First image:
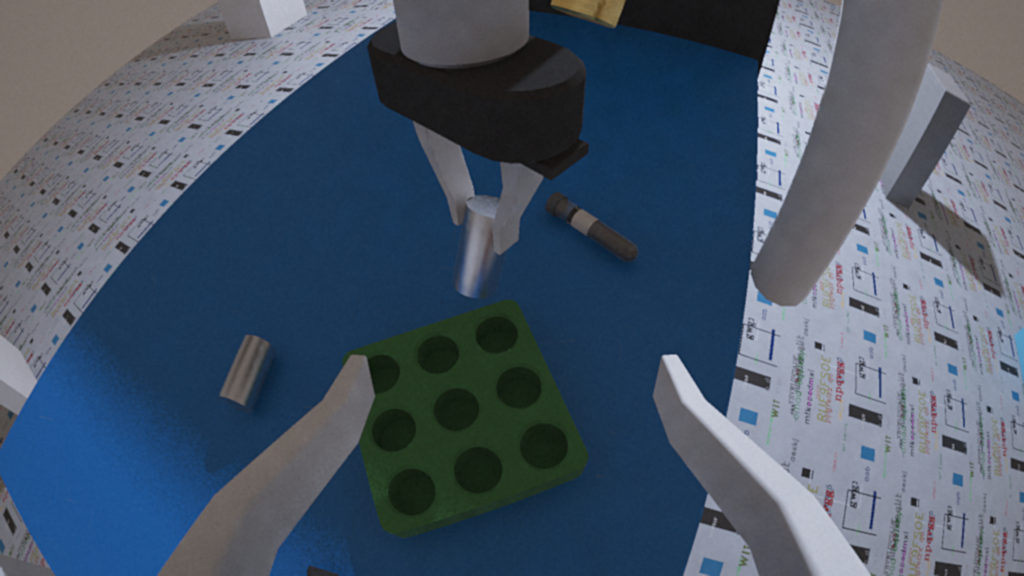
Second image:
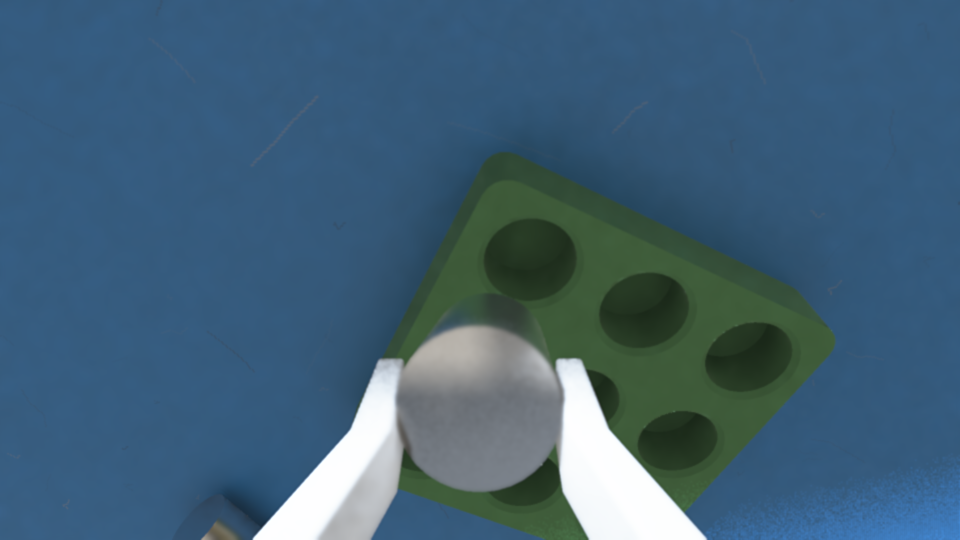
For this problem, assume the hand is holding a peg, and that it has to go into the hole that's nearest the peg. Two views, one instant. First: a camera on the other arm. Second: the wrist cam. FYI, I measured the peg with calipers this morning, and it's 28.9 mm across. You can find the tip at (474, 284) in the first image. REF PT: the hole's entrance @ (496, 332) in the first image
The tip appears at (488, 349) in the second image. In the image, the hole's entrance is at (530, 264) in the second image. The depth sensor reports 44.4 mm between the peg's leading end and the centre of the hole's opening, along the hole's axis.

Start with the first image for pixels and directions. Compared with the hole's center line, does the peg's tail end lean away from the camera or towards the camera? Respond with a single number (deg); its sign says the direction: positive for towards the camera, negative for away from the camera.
-18
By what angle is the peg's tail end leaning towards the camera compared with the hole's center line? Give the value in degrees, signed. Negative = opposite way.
-18
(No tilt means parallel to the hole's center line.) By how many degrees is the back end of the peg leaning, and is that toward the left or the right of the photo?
17°, toward the right.
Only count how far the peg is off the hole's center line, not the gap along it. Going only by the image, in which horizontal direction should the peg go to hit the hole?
Rightward
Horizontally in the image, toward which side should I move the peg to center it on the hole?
The right.
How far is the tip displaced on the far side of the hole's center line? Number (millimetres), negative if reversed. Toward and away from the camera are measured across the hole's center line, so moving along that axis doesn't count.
+10.3
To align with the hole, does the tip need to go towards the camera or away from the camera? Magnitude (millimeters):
Towards, 10.3 mm
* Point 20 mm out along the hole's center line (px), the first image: (494, 317)
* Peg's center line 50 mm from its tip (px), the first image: (490, 212)
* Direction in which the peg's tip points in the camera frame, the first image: [-0.22, 0.80, 0.55]
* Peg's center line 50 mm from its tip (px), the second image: (478, 404)
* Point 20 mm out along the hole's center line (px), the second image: (535, 296)
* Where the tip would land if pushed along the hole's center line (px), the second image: (486, 266)
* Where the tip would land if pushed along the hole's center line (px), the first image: (481, 322)
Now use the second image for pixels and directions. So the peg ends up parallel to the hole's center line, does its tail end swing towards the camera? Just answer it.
No
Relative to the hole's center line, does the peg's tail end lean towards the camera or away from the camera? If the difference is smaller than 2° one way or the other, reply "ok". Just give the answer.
Towards
